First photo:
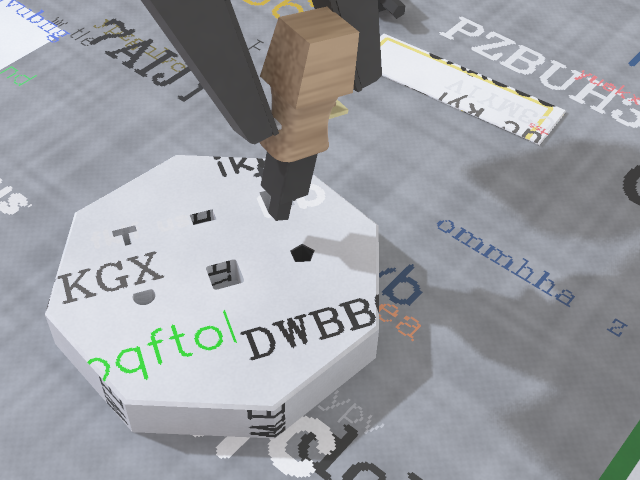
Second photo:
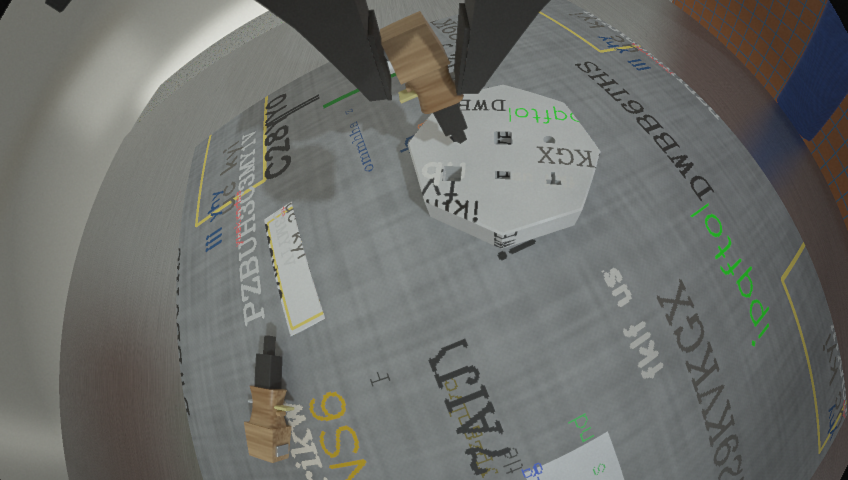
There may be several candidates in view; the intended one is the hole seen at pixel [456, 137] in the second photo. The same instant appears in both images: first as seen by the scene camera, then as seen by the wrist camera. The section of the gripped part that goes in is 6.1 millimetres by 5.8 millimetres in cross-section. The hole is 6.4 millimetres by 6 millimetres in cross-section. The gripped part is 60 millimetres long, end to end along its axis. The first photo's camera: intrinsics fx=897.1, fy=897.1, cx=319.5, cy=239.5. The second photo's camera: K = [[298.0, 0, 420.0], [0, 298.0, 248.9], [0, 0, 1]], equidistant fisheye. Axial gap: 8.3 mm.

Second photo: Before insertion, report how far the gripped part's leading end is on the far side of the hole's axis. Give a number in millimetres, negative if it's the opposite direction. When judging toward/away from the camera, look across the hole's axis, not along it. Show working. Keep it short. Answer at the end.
The second photo: tip at (461, 138), hole at (456, 137)
The first photo: tip at (279, 214), hole at (302, 253)
Let g be the gap along the axis, d the offset away from the second photo's camera, and s the offset to the right in the second photo
s ≈ 1.9 mm
In the second photo it looks -1.1 mm out along the axis: 0.7 g + 0.72 d - 0.01 s = -1.1
In the first photo it looks 10.9 mm out along the axis: 0.64 g - 0.65 d - 0.4 s = 10.9
Solving: g = 8.4 mm, d = -9.7 mm
So: -9.7

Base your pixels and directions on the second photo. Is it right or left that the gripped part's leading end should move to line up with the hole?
left

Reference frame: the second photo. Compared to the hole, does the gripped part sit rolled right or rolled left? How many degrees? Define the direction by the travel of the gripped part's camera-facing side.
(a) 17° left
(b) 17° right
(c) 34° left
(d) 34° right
b

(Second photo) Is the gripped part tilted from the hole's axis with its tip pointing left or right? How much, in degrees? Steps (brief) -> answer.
Tip at (461, 138)
50 mm back along its center line: (414, 49)
If it were straight, that would be at (443, 41)
The difference has a component of 30.0 px left
At about 3.02 px/mm, that's 30.0 / 3.02 = 9.9 mm
Its tail end leans asin(9.9 / 50) = 11° that way, so its tip points right
So: 11° right
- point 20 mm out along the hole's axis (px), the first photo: (302, 204)
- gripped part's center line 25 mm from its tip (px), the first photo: (294, 143)
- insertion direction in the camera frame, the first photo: [-0.02, 0.66, 0.75]
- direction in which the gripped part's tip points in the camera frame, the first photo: [-0.19, 0.72, 0.67]
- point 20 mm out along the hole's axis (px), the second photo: (451, 106)
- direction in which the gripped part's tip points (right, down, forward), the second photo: [0.40, 0.34, 0.85]
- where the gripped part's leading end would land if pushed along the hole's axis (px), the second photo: (462, 150)
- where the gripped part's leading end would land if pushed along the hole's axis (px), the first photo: (279, 234)

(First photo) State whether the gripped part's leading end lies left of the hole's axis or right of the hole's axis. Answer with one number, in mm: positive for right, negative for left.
-6.4
